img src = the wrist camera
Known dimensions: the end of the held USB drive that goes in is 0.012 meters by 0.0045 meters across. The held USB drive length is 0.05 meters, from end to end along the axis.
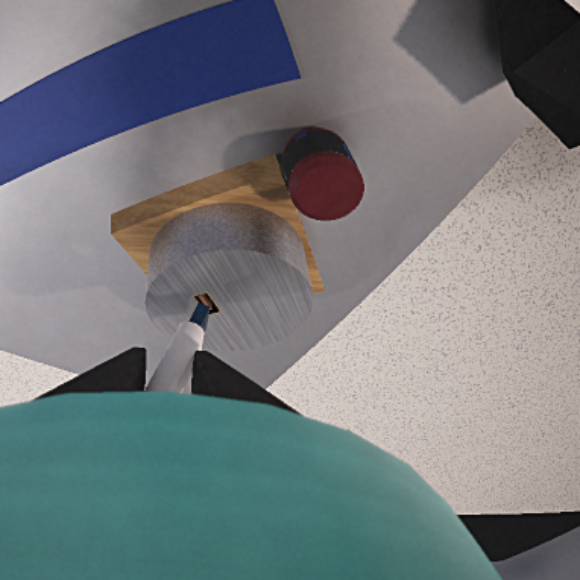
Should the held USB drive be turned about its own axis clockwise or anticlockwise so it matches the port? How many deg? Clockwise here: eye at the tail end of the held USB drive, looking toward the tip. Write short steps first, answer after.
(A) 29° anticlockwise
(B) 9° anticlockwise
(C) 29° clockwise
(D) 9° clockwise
Across its tip, its midline runs from [197, 313] to [208, 317]
Matched to the port, that would run from [197, 315] to [208, 315]
So it's rolled about 29° clockwise
Final answer: A
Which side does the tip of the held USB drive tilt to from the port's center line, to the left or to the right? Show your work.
Tip at [202, 315]
30 mm back along its center line: [170, 379]
If it were straight, that would be at [202, 390]
The difference has a component of 31.4 px to the left
At about 3.08 px/mm, that's 31.4 / 3.08 = 10.2 mm
Its tail end leans asin(10.2 / 30) = 20° that way, so its tip points to the right
Final answer: Right
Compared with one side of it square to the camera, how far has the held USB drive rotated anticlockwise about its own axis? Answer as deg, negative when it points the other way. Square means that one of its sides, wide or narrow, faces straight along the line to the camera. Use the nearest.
11
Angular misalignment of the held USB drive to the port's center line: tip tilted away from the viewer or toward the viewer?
Away
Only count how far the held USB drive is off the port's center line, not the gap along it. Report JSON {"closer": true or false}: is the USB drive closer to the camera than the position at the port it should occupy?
{"closer": true}
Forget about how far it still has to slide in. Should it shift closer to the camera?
No
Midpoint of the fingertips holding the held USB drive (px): [169, 367]
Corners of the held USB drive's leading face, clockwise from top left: [198, 302], [210, 306], [206, 327], [195, 323]
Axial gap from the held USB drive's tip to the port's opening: 7.6 mm
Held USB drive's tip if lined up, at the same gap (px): [207, 320]
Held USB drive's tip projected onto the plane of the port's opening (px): [202, 298]
